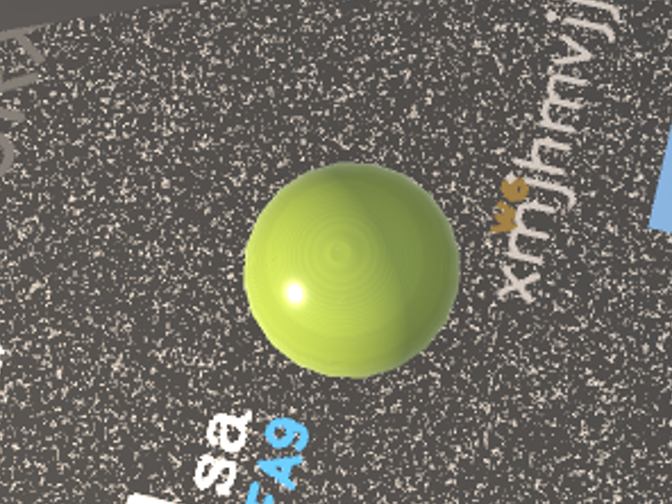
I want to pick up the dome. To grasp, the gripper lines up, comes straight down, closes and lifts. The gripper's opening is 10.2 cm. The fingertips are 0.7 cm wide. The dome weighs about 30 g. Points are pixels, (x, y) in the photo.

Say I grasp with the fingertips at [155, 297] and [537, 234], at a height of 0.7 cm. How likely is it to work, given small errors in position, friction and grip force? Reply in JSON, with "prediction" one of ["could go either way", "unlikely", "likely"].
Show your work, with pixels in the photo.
Way in: clear.
The fingers overlap it by 2.2 cm from their tips.
Width at the pads: 5.5 cm
Once gripped, the pads press on it about 15° from head-on.
Weight: about 30 g
Center of mass: [348, 263], 0.1 cm horizontally from the middle of where it's gripped
The pads can hold that.
Answer: {"prediction": "likely"}
